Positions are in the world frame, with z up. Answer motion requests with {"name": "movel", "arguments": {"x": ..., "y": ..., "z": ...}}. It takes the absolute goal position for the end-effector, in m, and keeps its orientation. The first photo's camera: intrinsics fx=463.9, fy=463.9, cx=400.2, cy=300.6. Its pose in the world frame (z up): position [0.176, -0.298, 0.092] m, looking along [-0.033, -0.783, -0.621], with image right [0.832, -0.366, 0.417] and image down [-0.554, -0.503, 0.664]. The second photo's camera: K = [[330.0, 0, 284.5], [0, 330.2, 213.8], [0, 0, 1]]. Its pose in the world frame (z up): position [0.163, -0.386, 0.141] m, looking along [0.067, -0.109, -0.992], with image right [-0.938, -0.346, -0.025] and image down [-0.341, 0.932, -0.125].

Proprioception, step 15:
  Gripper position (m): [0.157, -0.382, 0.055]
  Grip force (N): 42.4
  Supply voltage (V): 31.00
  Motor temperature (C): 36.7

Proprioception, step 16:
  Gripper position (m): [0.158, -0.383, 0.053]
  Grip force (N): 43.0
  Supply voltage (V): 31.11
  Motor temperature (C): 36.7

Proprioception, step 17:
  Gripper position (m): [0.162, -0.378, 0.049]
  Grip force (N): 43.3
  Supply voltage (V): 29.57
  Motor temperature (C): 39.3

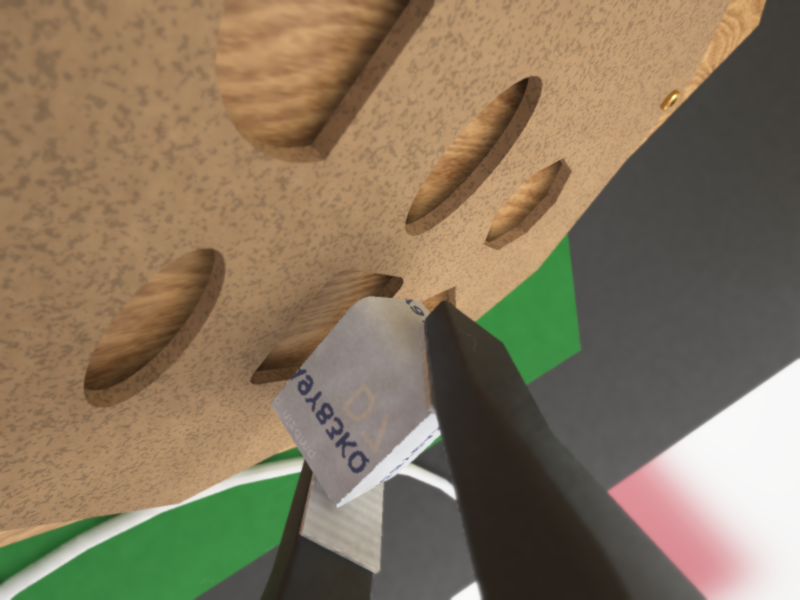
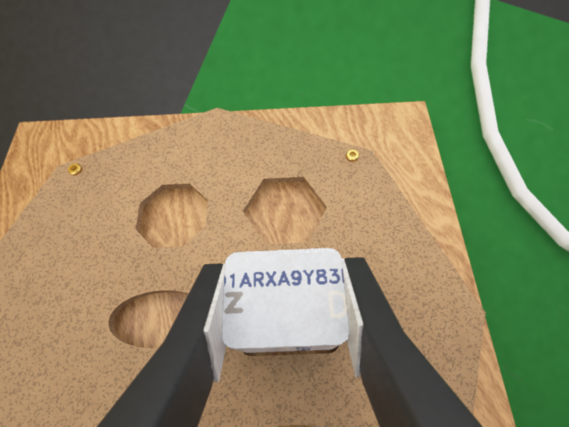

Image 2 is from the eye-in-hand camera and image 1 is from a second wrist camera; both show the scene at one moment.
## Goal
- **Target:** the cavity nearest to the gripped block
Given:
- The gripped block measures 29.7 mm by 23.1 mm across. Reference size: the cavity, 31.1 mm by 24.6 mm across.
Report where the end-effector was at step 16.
[0.158, -0.383, 0.053]
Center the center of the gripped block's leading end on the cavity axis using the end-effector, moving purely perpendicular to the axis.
{"name": "movel", "arguments": {"x": 0.162, "y": -0.378, "z": 0.049}}
